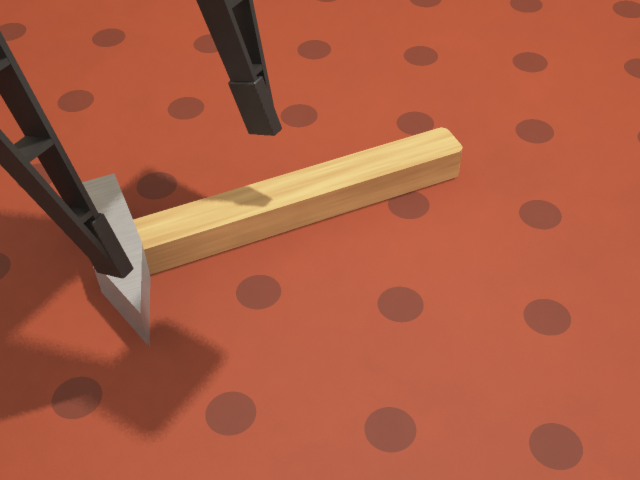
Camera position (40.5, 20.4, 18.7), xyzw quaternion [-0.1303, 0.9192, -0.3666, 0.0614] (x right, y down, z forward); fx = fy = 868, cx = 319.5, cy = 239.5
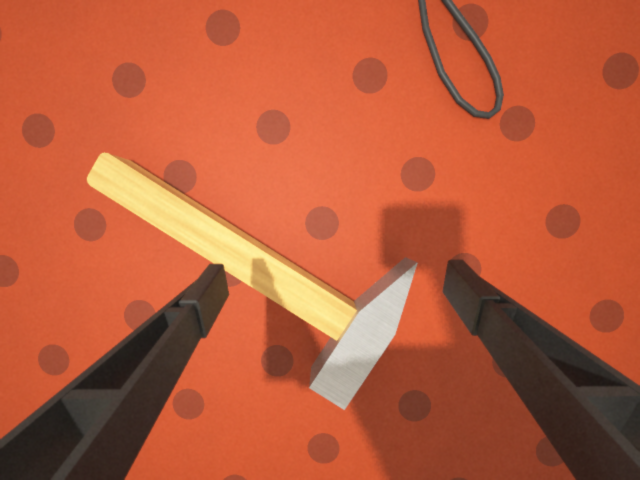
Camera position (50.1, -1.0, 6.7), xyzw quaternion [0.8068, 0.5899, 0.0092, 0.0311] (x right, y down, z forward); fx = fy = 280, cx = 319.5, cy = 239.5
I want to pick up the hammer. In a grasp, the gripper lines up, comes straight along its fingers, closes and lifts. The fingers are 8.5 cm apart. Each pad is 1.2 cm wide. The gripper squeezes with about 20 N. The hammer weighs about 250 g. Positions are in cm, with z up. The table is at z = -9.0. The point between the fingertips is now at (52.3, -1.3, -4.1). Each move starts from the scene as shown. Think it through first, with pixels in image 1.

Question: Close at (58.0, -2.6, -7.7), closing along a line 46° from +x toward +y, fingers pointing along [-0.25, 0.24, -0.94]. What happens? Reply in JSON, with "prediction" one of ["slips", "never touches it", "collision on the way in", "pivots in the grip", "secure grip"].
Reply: Open fingertips: (0, 247) and (186, 178)
Their height above the table: 1.3 cm
Way in: clear.
The fingers overlap it by 1.1 cm from their tips.
Width at the pads: 2.1 cm
Once gripped, the pads press on it head-on.
Weight: about 250 g
Center of mass: (135, 240)
The pads can hold that.
Answer: {"prediction": "secure grip"}

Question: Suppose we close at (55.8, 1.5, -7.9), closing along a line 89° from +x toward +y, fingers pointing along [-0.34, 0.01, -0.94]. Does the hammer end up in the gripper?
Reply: Open fingertips: (46, 378) and (145, 222)
Their height above the table: 1.1 cm
Way in: a finger hits the hammer at (122, 193).
Answer: No

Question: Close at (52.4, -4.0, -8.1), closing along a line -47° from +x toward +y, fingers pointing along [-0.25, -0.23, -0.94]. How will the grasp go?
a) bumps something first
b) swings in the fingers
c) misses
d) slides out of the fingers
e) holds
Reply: Open fingertips: (194, 163) and (269, 285)
Their height above the table: 0.9 cm
Way in: clear.
The fingers overlap it by 1.0 cm from their tips.
Width at the pads: 1.9 cm
Once gripped, the pads press on it head-on.
Weight: about 250 g
Center of mass: (135, 240)
The pads can hold that.
Answer: e
